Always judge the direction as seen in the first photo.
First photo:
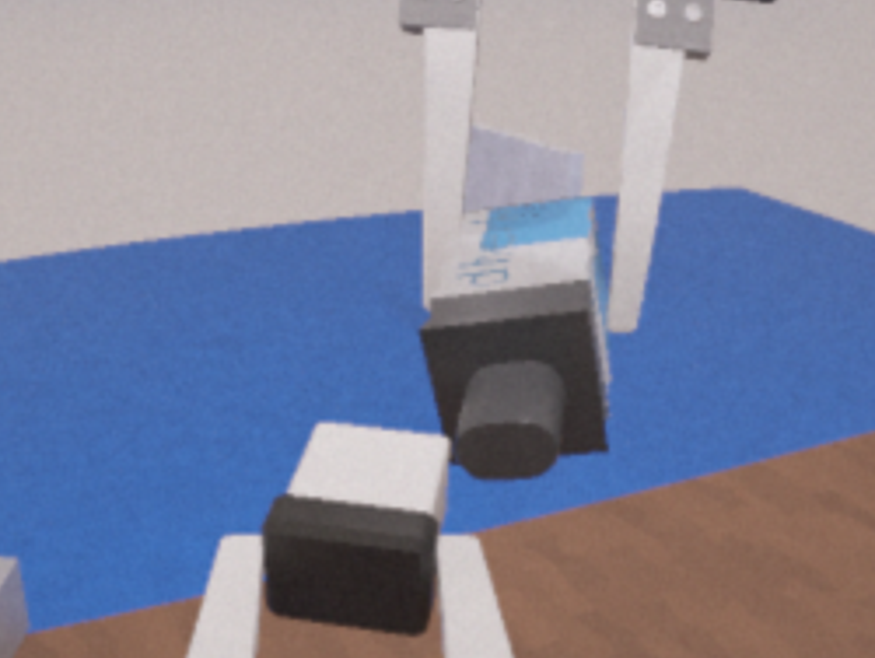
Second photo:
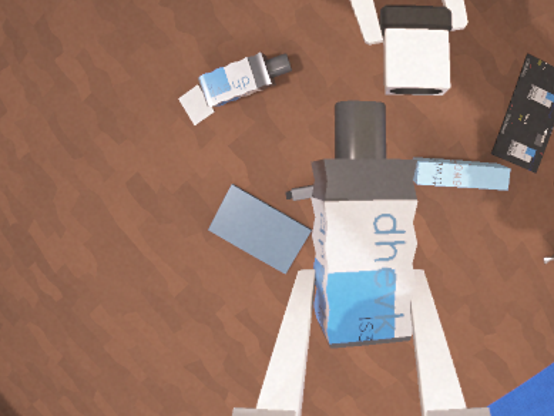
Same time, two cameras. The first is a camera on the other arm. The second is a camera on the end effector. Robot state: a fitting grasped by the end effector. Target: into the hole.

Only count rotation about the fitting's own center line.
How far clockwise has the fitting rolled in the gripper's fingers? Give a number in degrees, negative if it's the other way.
-14

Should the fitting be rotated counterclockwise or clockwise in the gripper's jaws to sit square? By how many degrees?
14° clockwise
